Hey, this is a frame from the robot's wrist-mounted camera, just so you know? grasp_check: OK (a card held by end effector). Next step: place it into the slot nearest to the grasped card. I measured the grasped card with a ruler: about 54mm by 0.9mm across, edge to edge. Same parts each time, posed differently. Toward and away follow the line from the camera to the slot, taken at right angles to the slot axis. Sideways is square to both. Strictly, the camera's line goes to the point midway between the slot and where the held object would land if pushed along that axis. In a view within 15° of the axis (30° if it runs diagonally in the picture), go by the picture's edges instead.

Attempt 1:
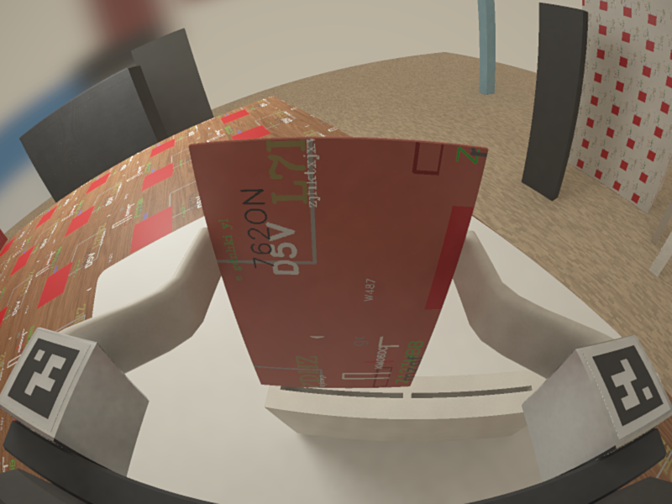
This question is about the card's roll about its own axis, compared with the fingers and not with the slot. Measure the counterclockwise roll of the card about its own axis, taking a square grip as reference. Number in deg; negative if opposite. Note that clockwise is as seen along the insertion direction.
0
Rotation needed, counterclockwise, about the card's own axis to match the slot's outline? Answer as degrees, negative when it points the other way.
-8

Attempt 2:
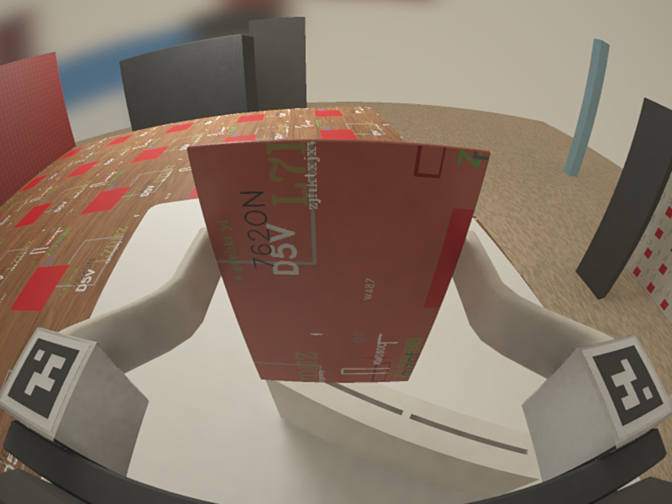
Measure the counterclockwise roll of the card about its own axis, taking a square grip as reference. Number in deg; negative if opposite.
0
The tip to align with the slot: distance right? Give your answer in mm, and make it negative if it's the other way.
+3
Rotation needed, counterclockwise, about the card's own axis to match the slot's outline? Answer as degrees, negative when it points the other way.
-27

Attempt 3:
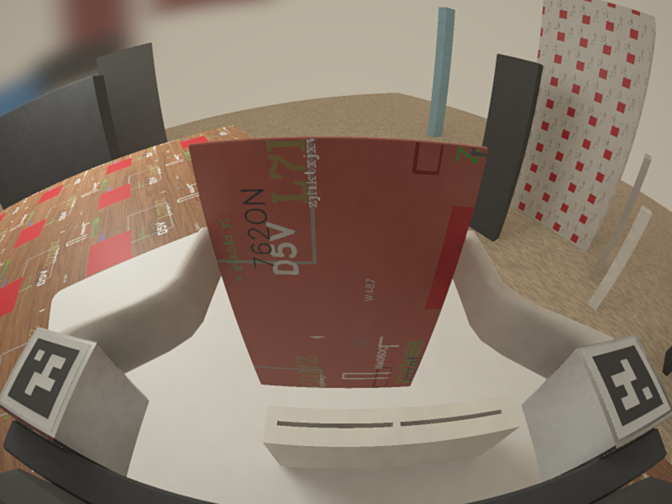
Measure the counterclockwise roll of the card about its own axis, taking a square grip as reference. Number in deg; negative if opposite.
0
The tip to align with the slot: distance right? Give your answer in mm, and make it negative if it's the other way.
0
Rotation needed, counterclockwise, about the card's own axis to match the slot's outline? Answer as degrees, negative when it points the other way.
0

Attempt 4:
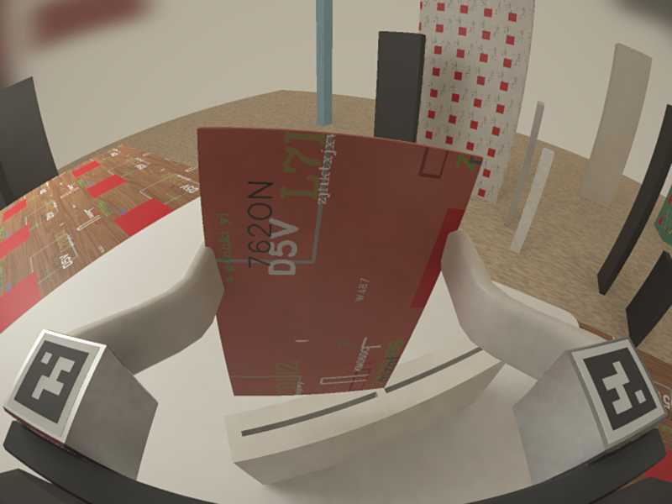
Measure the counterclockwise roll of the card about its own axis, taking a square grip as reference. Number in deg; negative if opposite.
+10
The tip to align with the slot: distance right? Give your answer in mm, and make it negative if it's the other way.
-1
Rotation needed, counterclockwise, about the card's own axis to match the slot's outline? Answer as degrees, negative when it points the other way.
+11

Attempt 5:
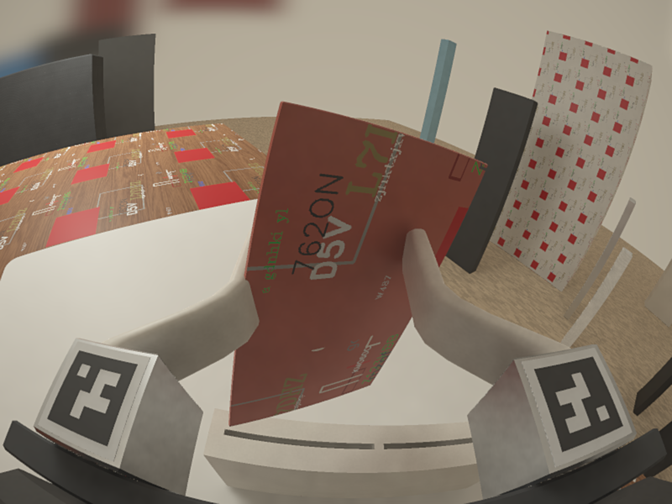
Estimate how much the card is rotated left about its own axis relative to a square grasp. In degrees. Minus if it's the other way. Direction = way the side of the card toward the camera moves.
-31
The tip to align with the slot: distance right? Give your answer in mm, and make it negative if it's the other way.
-1
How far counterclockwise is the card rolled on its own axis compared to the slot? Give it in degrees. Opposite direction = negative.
+30

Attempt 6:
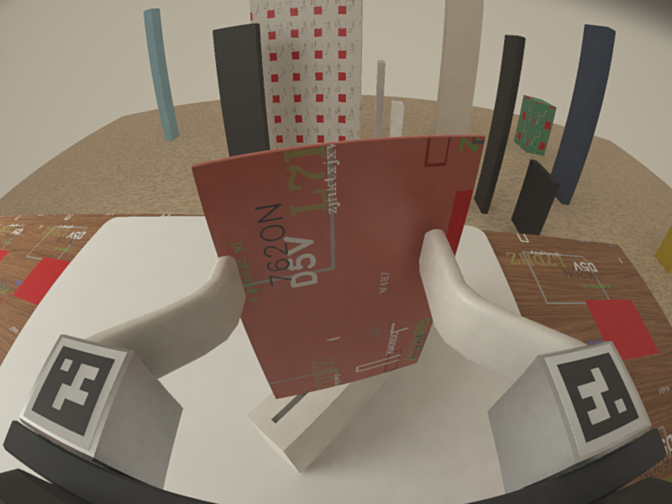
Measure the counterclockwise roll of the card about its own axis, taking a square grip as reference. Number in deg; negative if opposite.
+16
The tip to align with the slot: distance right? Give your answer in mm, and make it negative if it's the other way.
-10
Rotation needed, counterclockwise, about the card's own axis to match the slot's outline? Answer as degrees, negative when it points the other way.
+34

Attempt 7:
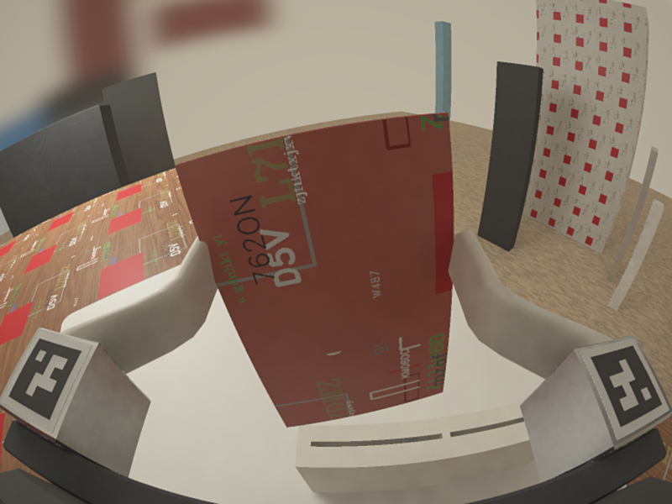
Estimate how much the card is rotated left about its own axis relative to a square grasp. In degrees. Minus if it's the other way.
-8
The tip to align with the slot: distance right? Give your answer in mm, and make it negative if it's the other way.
+5
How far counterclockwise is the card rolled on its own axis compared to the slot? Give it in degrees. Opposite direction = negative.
+9

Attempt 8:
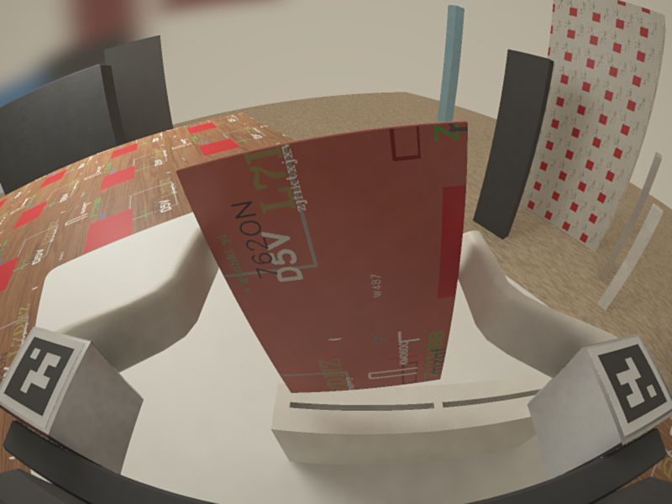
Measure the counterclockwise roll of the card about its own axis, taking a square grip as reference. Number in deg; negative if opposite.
0
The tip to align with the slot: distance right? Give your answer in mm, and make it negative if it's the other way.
+1
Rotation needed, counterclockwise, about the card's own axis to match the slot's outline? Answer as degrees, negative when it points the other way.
-1
